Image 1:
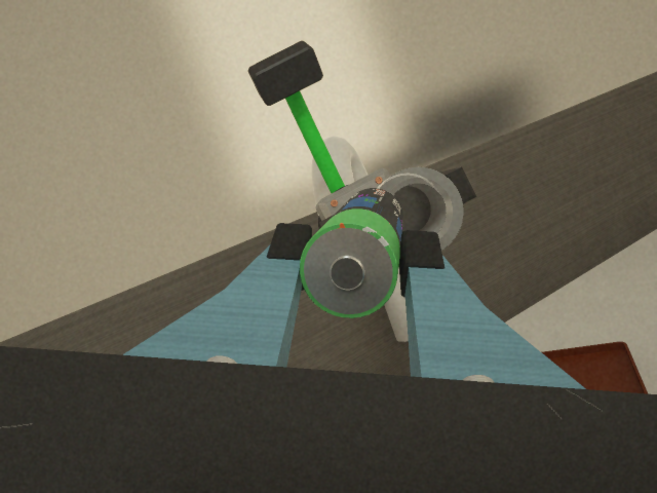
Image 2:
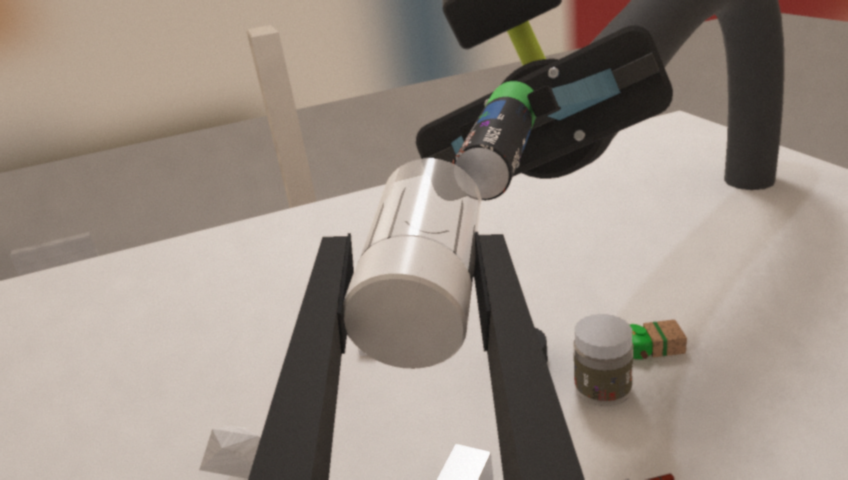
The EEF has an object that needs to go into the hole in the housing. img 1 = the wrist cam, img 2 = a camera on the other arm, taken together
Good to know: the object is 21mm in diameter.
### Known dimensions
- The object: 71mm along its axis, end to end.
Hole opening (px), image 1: (417, 212)
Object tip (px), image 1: (373, 217)
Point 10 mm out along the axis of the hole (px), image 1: (420, 213)
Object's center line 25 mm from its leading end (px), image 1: (366, 231)
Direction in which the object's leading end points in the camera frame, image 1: [0.16, -0.22, 0.96]
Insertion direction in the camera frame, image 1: [0.07, -0.10, 0.99]
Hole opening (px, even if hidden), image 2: (432, 202)
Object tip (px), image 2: (480, 173)
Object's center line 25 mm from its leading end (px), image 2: (494, 145)
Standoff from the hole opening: 10.6 mm
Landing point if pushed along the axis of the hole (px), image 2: (478, 189)
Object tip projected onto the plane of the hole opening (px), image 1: (372, 216)
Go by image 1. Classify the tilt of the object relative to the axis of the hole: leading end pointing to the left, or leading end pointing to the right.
Right
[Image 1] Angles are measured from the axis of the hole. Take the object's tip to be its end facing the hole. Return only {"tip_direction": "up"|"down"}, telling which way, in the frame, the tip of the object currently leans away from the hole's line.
{"tip_direction": "up"}
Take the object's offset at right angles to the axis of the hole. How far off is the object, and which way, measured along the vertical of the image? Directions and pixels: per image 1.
1.6 mm toward the bottom
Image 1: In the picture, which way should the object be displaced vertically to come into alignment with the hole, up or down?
Up
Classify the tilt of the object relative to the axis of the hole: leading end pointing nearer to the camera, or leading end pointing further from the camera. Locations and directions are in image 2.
Nearer
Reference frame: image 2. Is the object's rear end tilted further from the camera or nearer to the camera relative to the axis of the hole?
Further
